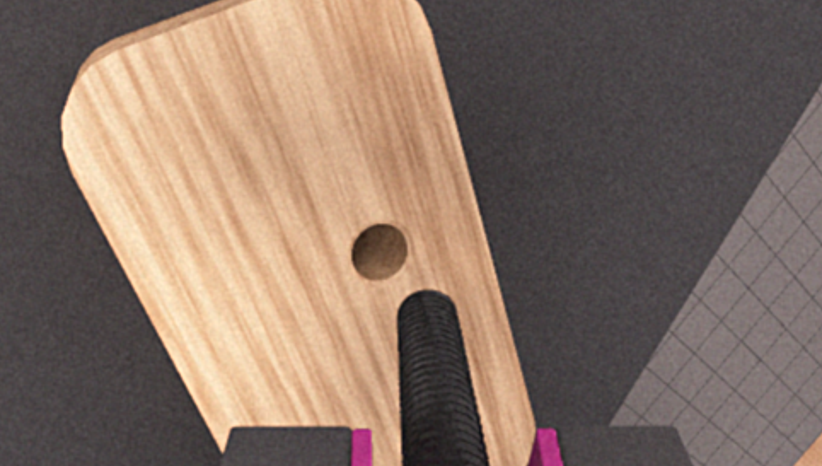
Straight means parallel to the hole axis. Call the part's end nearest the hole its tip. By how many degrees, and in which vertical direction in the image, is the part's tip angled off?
4° up

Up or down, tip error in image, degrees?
Up 4°

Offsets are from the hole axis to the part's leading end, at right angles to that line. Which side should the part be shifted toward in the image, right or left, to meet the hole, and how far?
Right, 1 mm

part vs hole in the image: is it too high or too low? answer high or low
low

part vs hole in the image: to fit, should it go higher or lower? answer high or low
high

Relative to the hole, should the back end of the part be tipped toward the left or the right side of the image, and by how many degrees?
Toward the right side, 19 degrees

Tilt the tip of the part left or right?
Left
